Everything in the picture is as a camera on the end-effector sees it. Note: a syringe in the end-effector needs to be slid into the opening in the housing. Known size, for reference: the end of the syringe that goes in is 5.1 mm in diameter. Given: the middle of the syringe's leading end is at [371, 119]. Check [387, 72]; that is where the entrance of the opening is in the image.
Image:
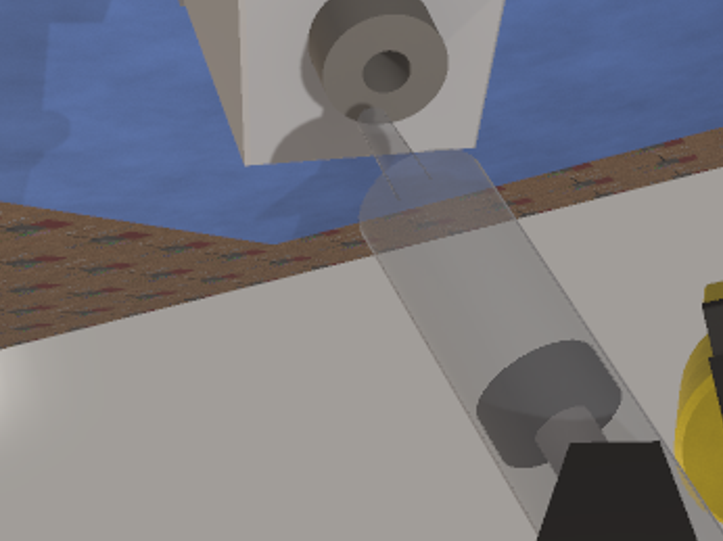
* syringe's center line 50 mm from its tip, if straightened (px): [508, 422]

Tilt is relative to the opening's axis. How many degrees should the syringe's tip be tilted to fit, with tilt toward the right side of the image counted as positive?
6°

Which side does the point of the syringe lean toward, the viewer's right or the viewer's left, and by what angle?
The viewer's left, 6°
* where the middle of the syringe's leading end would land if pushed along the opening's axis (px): [364, 103]

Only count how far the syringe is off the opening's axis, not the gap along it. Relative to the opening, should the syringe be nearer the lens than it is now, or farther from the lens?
Nearer

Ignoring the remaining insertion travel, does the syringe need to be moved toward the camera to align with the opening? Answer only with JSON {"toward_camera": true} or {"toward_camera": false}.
{"toward_camera": true}
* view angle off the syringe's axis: 46 degrees
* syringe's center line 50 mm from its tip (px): [551, 408]

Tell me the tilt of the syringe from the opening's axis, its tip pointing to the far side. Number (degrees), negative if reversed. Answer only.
-2

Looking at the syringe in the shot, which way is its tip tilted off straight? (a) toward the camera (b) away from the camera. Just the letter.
a
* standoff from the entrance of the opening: 3.3 mm

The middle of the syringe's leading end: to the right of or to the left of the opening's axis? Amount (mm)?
left, 4.5 mm
